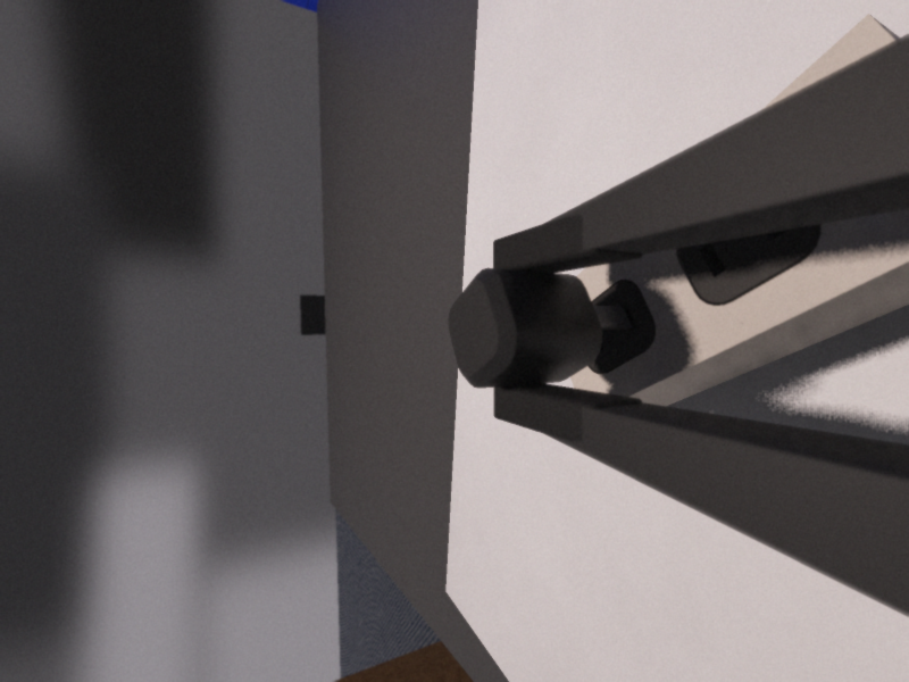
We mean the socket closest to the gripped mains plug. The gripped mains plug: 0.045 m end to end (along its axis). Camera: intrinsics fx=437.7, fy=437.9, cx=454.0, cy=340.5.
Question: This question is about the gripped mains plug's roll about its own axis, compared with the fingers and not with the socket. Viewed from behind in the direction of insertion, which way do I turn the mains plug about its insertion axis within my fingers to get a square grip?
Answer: Clockwise
